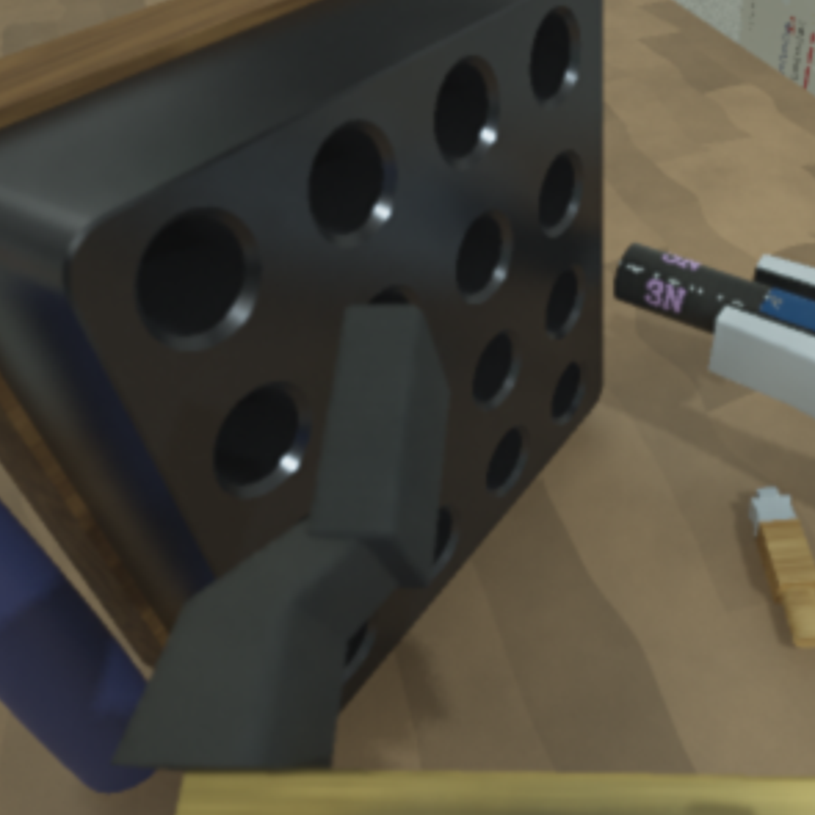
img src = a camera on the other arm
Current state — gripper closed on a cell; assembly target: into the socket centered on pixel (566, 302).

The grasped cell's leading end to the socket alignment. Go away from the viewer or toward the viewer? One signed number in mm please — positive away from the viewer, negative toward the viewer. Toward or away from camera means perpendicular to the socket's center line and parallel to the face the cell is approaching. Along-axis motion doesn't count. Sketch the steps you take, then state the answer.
Tip at (626, 271), socket at (566, 302)
Gap along the axis ≈ 6.3 mm
Pushed straight in, it lands at (610, 266)
Its miss has a component of 31.5 px away from the viewer
Scale that way ≈ 1.25 px/mm
Offset = 31.5 / 1.25 = 25.2 mm
So: -25.2
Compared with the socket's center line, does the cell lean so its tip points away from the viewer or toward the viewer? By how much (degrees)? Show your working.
If it were straight, the cell would be seen about 67° from end-on
It's seen about 70° from end-on
Its rear end leans 70 - 67 = 3° away from the viewer, so its tip points toward the viewer
So: Toward, 3°
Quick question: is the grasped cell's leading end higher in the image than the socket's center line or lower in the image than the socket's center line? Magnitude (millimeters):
Higher, 15.9 mm
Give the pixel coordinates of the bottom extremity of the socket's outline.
(556, 334)
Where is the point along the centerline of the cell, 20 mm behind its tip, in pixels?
(678, 289)
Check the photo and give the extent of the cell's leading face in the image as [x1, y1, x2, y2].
[611, 242, 640, 300]
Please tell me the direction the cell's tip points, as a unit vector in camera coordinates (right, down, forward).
[-0.87, -0.36, 0.33]
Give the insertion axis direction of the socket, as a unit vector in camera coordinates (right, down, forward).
[-0.87, -0.33, 0.37]
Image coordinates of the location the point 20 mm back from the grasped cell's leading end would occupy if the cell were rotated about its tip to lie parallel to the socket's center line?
(678, 287)
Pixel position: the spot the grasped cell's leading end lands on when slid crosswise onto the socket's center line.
(582, 308)
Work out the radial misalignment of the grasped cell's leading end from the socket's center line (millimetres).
29.9 mm
